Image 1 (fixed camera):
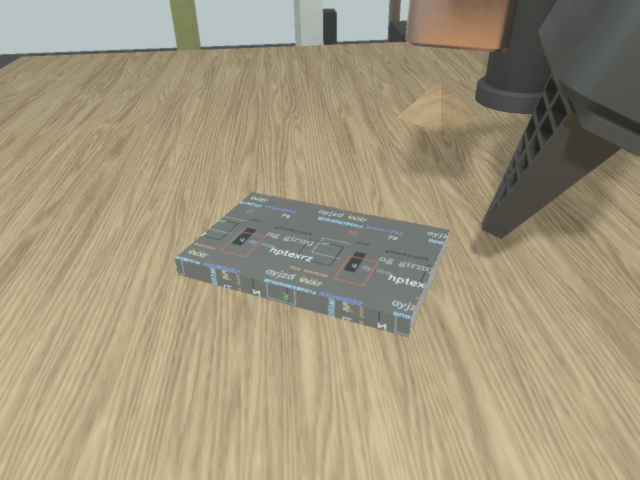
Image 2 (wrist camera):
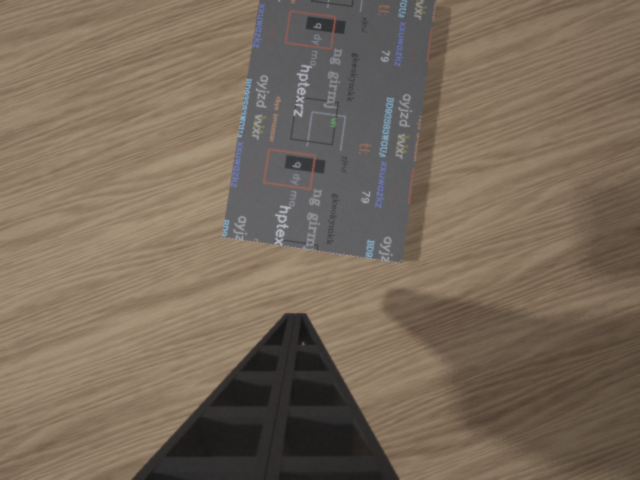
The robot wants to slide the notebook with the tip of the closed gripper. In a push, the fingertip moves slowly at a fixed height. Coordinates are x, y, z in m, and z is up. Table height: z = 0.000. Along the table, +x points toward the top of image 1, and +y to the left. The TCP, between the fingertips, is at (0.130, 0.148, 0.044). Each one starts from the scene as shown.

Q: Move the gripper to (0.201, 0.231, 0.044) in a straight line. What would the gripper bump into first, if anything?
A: Nothing

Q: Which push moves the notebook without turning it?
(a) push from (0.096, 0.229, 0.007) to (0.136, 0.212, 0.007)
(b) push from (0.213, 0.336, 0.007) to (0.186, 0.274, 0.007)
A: (b)

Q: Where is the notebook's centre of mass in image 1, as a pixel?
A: (316, 251)
